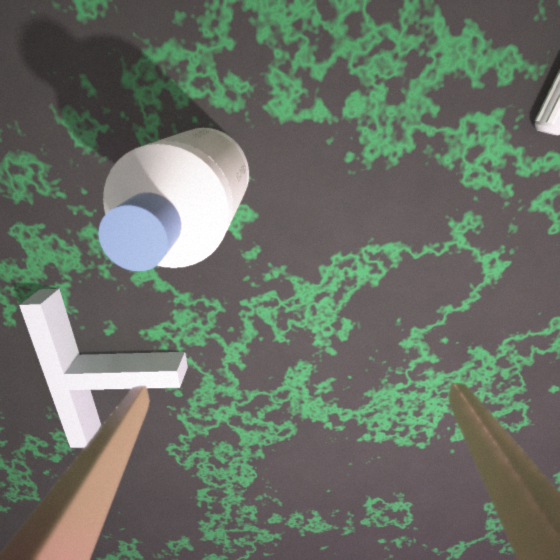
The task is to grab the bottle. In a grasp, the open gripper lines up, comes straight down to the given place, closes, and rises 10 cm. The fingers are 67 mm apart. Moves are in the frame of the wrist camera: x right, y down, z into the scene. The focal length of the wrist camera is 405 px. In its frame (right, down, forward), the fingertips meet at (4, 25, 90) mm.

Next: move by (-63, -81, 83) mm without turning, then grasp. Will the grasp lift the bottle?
No

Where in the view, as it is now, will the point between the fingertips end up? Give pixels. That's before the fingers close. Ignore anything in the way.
(141, 149)
